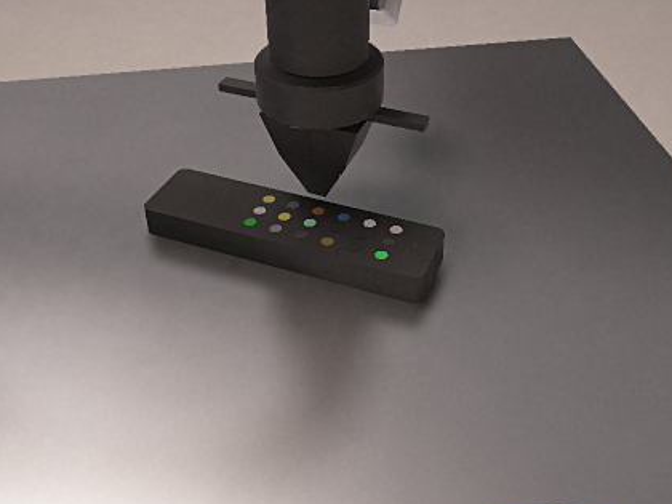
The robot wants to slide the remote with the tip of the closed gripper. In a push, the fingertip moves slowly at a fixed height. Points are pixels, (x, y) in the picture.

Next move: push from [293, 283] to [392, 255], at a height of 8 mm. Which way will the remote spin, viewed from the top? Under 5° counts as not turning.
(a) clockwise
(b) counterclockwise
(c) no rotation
b
